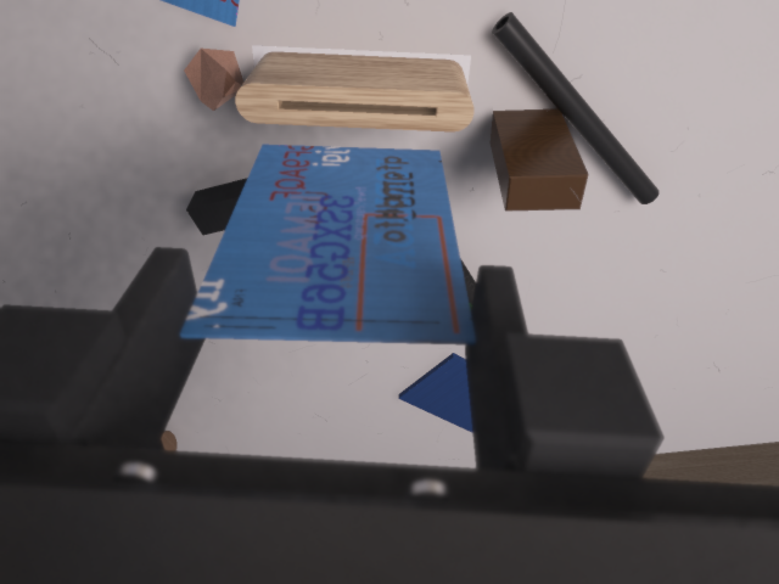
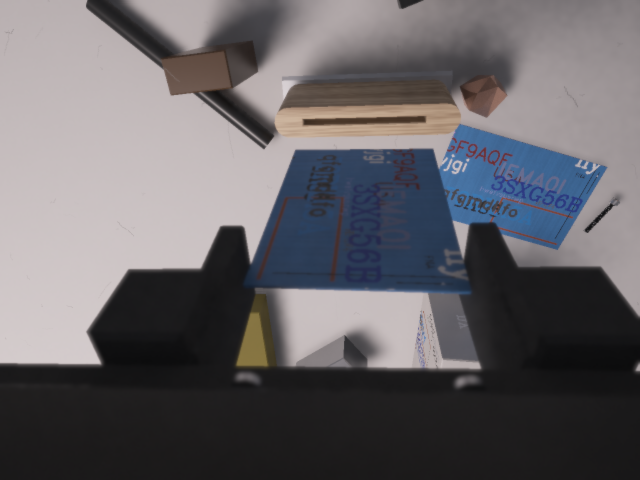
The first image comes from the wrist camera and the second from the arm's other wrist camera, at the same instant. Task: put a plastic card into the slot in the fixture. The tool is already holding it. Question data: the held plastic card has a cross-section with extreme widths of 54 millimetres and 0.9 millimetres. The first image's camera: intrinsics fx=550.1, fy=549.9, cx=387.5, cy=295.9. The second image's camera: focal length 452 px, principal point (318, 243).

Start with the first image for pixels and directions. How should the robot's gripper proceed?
It's lined up and straight, so push it straight in.
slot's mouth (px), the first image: (357, 108)
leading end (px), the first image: (351, 148)
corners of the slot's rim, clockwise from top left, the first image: (278, 101), (436, 108), (435, 116), (278, 109)
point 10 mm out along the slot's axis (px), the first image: (355, 119)
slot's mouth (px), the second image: (364, 120)
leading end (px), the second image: (363, 150)
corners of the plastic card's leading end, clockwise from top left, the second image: (298, 149), (429, 148), (429, 150), (298, 151)
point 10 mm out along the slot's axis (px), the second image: (364, 128)
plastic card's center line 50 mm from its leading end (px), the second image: (358, 213)
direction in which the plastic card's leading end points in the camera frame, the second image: [0.11, -0.56, 0.82]
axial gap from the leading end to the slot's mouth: 34.5 mm
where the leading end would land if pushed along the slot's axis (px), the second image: (363, 120)
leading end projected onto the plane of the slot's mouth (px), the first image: (358, 108)
